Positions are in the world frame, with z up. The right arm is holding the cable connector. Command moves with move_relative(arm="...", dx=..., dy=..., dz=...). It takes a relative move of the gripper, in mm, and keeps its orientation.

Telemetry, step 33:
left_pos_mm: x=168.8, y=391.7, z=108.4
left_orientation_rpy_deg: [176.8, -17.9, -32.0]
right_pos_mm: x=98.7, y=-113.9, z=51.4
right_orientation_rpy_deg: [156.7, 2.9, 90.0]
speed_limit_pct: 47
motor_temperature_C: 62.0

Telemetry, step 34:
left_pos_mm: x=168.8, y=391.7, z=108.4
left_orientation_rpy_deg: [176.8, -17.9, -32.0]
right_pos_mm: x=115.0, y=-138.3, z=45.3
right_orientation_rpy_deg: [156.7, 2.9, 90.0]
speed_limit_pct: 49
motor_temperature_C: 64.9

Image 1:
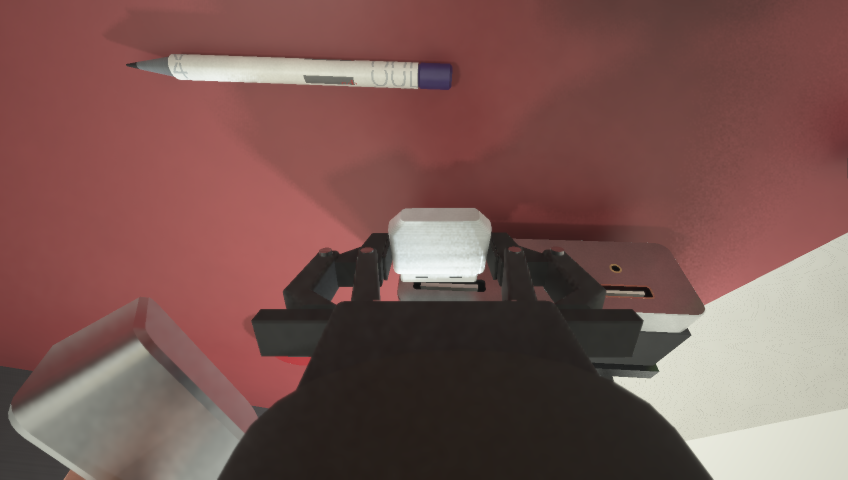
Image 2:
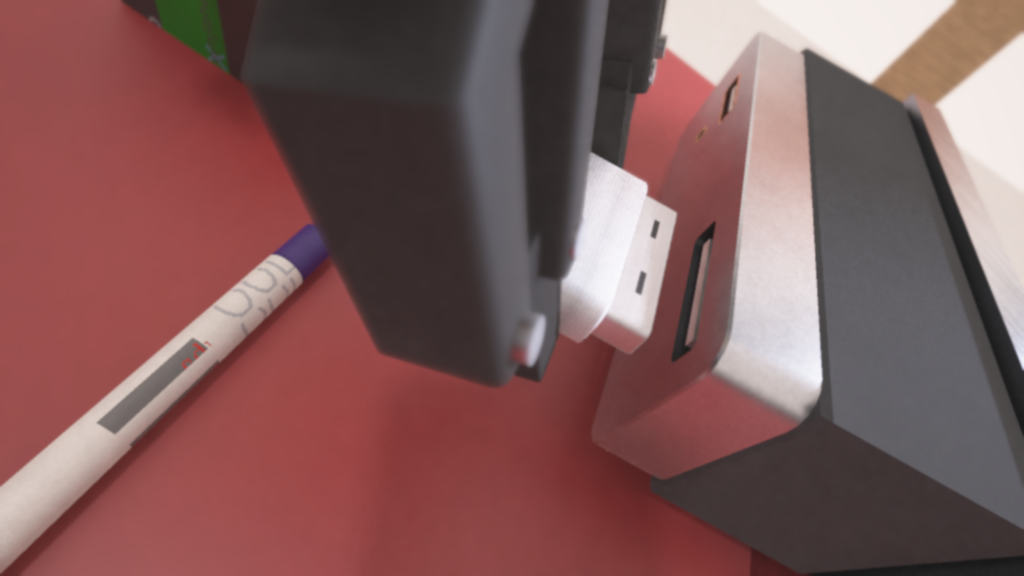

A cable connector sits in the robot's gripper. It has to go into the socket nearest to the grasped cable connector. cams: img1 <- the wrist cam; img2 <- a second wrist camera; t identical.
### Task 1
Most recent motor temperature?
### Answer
64.9 C
